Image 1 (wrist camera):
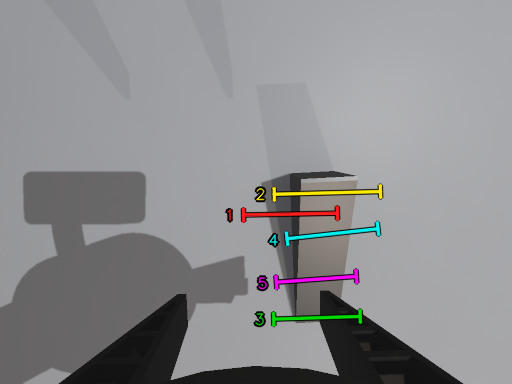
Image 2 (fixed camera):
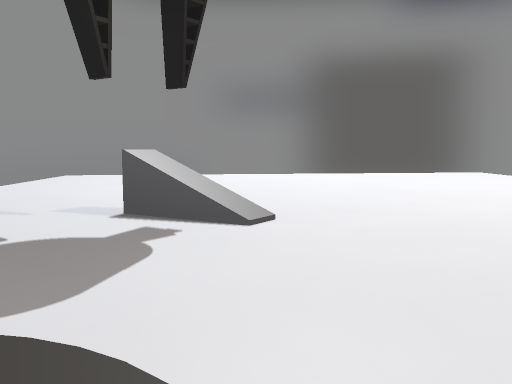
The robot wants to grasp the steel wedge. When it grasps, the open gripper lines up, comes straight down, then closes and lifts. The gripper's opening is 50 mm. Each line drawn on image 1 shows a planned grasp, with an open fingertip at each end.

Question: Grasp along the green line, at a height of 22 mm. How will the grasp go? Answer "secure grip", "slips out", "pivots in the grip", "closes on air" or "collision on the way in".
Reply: closes on air
